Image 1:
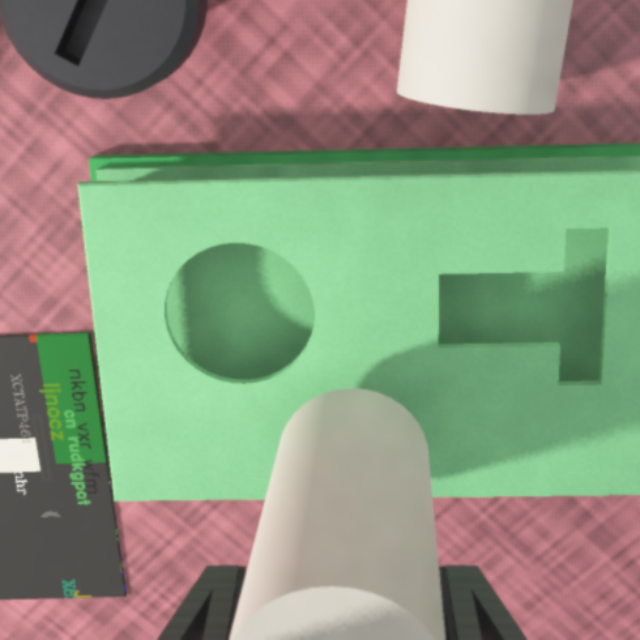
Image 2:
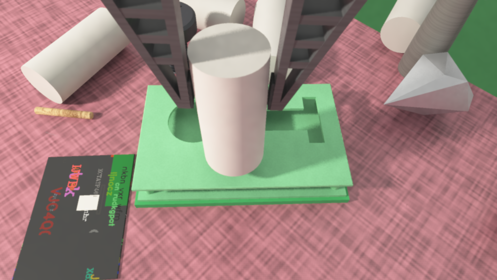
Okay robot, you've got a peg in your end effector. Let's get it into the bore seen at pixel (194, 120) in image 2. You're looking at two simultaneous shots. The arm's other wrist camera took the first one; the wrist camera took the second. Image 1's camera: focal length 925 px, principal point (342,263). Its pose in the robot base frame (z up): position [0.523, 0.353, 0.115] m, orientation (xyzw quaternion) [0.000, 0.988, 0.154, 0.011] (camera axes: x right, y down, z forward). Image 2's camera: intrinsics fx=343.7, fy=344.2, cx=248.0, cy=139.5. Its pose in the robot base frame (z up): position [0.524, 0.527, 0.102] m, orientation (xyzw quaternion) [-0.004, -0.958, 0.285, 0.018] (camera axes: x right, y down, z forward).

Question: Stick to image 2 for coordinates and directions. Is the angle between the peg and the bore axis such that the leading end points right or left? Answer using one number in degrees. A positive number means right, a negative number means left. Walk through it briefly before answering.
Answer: Leading end at (234,150)
50 mm back along its center line: (230,74)
If it were straight, that would be at (234,79)
The difference has a component of 2.7 px left
At about 2.74 px/mm, that's 2.7 / 2.74 = 1.0 mm
Its rear end leans asin(1.0 / 50) = 1° that way, so its leading end points right
Answer: 1

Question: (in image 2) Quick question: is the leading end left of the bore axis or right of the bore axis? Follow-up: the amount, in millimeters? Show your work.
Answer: Leading end at (234,150), bore at (194,120)
Gap along the axis ≈ 9.5 mm
Pushed straight in, it lands at (234,160)
Its miss has a component of 35.7 px right
Scale that way ≈ 1.91 px/mm
Offset = 35.7 / 1.91 = 18.7 mm
Answer: Right, 18.7 mm

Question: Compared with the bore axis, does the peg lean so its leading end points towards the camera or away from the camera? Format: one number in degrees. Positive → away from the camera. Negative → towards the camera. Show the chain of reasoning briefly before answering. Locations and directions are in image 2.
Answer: If it were straight, the peg would be seen about 31° from end-on
It's seen about 34° from end-on
Its rear end leans 34 - 31 = 3° away from the camera, so its leading end points towards the camera
Answer: -3

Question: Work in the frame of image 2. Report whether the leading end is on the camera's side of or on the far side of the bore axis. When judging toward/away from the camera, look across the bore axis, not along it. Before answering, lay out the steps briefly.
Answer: Image 2: leading end at (234,150), bore at (194,120)
Image 1: leading end at (353,458), bore at (239,314)
Let g be the gap along the axis, d the offset away from image 2's camera, and s the offset to the right in image 2
s ≈ 18.7 mm
In image 2 it looks -17.5 mm out along the axis: 0.6 g + 0.8 d - 0.07 s = -17.5
In image 1 it looks 18.3 mm out along the axis: 0.38 g - 0.82 d - 0.42 s = 18.3
Solving: g = 9.6 mm, d = -27.4 mm
Answer: Camera's side

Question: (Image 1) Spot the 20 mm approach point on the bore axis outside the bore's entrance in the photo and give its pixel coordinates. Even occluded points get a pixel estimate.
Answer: (224,357)

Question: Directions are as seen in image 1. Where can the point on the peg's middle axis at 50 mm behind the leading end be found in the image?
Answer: (339,626)

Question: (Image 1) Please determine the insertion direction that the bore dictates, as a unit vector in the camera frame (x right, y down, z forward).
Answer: [0.02, -0.30, 0.95]

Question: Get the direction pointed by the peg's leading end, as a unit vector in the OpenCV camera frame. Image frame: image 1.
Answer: [0.05, -0.26, 0.97]

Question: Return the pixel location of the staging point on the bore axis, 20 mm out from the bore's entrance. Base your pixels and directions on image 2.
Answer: (190,96)

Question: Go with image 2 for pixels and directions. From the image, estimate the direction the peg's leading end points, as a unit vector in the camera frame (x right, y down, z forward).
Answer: [-0.01, 0.59, 0.81]

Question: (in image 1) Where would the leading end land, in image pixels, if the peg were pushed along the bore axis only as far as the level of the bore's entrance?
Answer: (353,434)
